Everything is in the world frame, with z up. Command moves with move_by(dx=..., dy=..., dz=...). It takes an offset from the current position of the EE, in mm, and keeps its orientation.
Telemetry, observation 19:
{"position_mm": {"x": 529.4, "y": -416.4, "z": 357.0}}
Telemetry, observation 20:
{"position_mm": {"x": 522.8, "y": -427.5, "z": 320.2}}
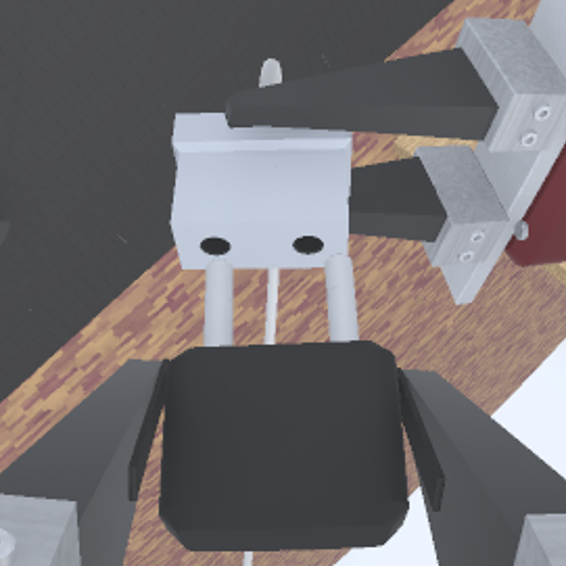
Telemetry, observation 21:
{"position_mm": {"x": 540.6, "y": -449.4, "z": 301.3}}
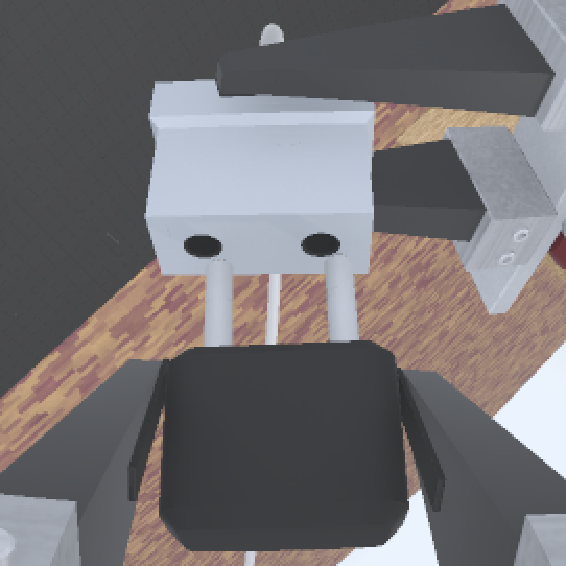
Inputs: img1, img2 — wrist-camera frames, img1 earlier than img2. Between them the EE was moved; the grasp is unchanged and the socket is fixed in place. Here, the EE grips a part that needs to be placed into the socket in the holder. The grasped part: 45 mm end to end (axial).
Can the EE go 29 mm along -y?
move_by(dx=0.0, dy=-29.0, dz=0.0)

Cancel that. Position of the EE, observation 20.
{"x": 522.8, "y": -427.5, "z": 320.2}

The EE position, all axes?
{"x": 540.6, "y": -449.4, "z": 301.3}
